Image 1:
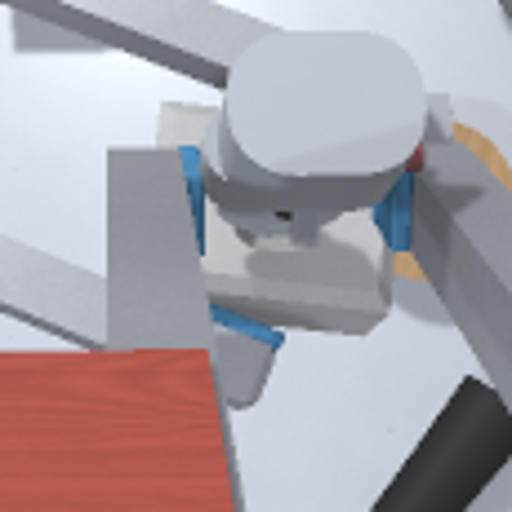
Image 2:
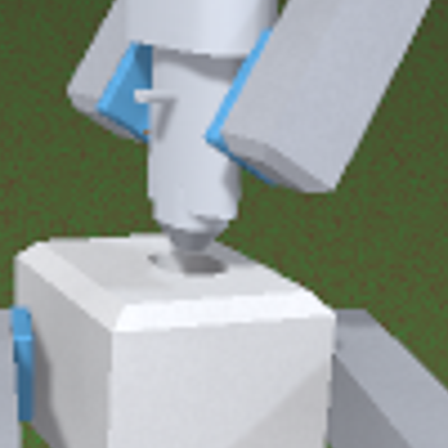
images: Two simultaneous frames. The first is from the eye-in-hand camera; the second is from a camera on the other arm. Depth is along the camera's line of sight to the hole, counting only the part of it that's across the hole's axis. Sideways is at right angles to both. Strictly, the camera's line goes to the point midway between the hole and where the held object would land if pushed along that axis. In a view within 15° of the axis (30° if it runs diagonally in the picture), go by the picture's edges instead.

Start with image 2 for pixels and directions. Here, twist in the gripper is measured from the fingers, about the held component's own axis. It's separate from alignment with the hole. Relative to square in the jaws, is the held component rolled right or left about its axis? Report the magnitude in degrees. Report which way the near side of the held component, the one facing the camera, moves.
0 degrees
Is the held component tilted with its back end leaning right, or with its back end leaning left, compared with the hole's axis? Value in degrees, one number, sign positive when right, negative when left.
+1
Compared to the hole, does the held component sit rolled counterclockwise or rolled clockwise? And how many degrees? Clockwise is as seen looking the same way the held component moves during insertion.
8 degrees counterclockwise
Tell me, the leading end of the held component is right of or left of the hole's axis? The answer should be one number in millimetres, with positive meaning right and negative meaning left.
0.0
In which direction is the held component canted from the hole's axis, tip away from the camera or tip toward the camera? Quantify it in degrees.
0 degrees
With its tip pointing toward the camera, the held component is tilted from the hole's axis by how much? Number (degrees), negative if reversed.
0
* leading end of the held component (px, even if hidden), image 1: (276, 217)
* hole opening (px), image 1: (274, 220)
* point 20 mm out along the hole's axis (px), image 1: (291, 182)
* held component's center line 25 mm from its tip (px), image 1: (298, 168)
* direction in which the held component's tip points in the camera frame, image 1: [0.06, 0.32, 0.95]
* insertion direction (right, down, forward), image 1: [0.06, 0.33, 0.94]
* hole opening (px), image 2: (188, 263)
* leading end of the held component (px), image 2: (189, 247)
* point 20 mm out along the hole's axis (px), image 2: (194, 96)
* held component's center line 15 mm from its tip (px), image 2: (194, 122)
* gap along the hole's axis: 2.0 mm
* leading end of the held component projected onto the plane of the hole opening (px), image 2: (188, 263)
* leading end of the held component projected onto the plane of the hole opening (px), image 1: (274, 220)
